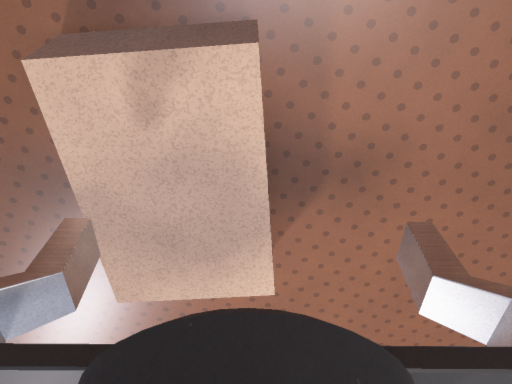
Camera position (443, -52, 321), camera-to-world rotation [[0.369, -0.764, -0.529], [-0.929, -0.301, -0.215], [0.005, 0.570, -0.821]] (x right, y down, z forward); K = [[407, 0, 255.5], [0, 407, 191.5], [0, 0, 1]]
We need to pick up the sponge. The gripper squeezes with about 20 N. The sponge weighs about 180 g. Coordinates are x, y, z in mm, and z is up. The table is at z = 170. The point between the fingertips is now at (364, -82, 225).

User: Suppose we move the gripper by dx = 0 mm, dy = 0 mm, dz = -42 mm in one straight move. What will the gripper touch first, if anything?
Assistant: The sponge

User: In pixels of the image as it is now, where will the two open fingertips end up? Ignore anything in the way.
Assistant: (129, 167) and (369, 170)
